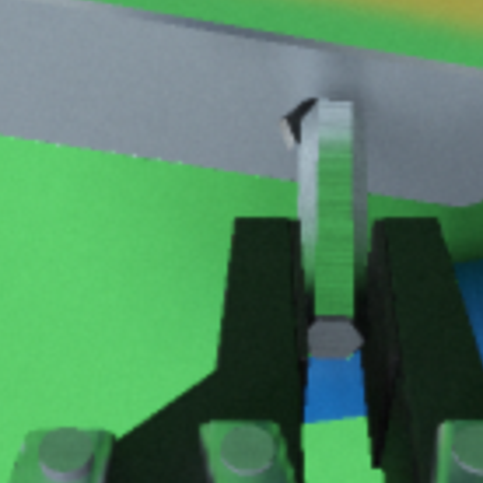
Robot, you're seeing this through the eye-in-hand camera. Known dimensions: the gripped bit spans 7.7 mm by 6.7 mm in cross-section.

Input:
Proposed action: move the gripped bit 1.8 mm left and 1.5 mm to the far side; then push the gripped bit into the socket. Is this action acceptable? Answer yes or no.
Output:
No. Swing the gripped bit's tail end 3.2° right, pivoting on its tip. Turn it 11.4° clockwise, as seen from its tail end. Then make that move, and slide it straight in.
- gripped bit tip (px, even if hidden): x=333, y=120
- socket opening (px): x=318, y=128
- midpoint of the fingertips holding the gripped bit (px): x=330, y=277
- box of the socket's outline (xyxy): [287, 104, 350, 151]
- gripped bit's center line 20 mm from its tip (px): x=332, y=239
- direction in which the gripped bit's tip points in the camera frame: [0.06, -0.71, 0.70]

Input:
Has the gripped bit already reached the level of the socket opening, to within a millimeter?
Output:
yes
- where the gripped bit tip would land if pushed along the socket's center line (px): x=333, y=118
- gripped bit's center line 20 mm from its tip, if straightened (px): x=342, y=242
